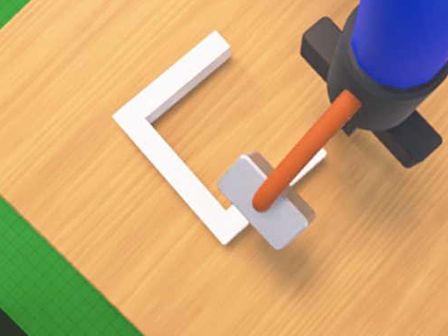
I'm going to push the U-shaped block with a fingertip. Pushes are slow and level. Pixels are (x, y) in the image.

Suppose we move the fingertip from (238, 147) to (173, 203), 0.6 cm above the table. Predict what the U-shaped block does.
It slides, and turns clockwise by about 10° (seen from above).
